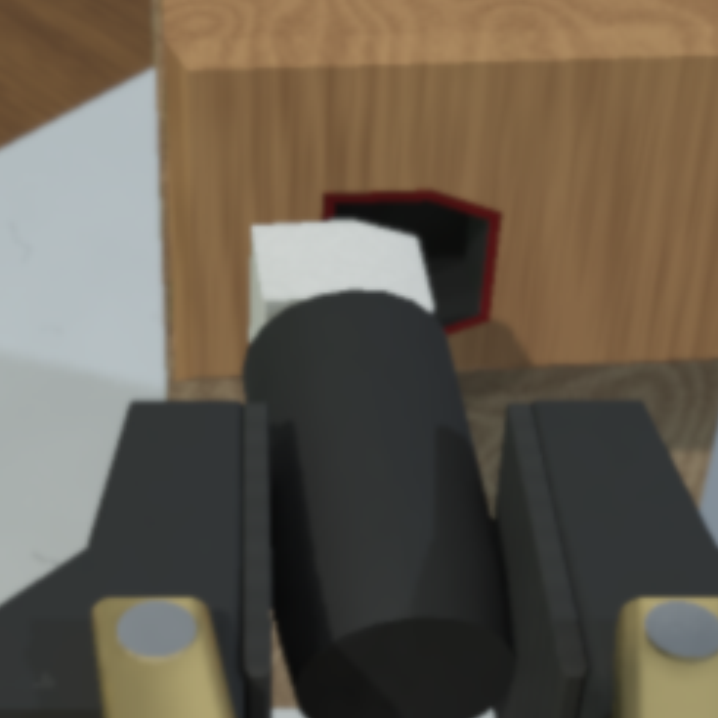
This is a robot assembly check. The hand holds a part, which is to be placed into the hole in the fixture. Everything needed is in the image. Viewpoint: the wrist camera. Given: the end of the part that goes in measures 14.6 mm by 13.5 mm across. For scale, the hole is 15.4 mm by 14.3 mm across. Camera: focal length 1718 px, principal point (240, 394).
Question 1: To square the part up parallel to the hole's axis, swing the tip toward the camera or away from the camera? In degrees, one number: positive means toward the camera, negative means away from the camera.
-7.9
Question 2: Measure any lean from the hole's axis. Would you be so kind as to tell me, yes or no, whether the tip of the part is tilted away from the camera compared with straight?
No
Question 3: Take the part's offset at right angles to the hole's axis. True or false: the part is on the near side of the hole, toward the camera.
True
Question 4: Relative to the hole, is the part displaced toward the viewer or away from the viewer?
Toward the viewer
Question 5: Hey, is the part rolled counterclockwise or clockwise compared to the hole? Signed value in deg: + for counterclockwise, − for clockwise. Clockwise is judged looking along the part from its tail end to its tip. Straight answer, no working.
0.0
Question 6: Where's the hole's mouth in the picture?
(408, 270)
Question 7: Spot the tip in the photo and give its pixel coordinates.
(330, 286)
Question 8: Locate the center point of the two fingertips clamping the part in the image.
(378, 519)
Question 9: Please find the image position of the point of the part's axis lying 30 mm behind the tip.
(383, 570)
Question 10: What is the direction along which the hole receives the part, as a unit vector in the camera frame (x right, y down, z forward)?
[-0.06, -0.63, 0.78]
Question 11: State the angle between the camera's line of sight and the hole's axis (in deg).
35.8°
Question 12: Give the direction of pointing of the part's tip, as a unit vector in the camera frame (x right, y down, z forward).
[-0.09, -0.72, 0.68]
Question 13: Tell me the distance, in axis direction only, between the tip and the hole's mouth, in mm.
12.4 mm
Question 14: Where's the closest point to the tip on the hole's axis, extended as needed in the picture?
(427, 352)
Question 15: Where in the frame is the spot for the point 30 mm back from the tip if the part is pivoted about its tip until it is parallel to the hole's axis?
(373, 532)
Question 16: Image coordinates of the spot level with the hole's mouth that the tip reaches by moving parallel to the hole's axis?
(316, 205)
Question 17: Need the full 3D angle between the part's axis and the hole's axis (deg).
7.9°
